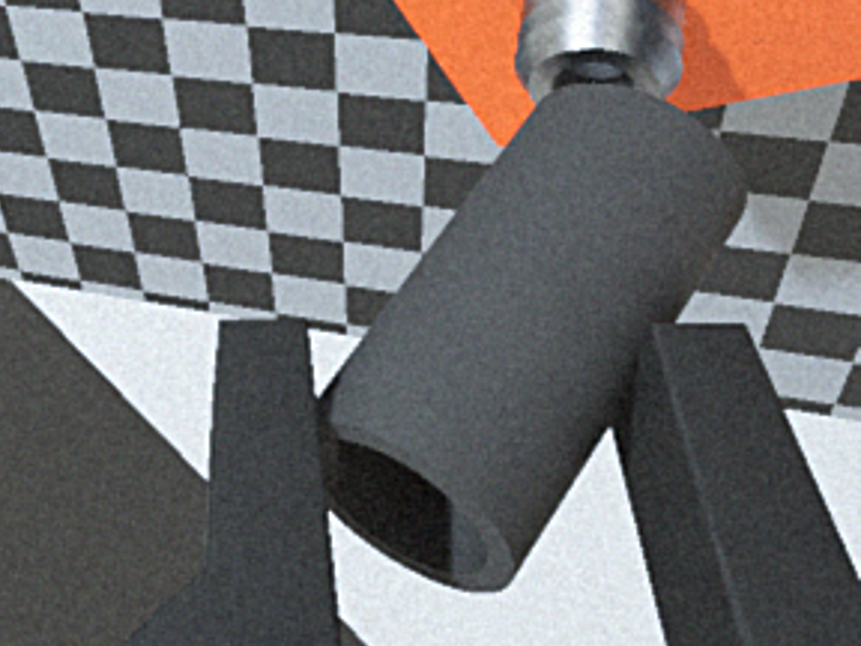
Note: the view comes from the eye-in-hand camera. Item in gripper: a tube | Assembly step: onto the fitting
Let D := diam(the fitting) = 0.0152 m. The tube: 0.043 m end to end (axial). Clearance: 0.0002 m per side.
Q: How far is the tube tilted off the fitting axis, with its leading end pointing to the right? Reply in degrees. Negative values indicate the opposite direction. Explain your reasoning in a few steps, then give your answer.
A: Leading end at (633,163)
30 mm back along its center line: (474,394)
If it were straight, that would be at (610,443)
The difference has a component of 140.5 px to the left
At about 13.14 px/mm, that's 140.5 / 13.14 = 10.7 mm
Its tail end leans asin(10.7 / 30) = 21° that way, so its leading end points to the right
Final answer: +21
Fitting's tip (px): (593,89)
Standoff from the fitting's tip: 8.8 mm
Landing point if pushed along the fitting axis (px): (638,94)
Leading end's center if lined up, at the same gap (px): (586,158)
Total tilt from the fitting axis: 21 degrees
